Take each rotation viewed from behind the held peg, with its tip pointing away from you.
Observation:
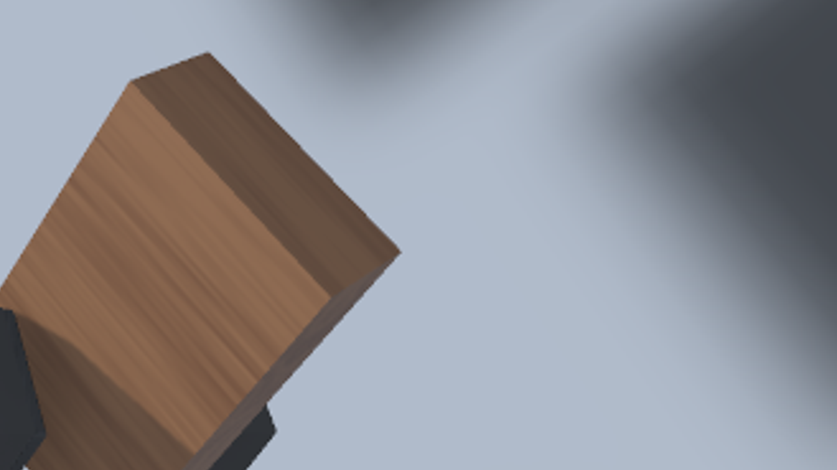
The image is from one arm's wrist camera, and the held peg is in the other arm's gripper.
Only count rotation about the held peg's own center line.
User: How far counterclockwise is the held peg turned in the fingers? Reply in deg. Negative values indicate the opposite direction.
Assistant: -28
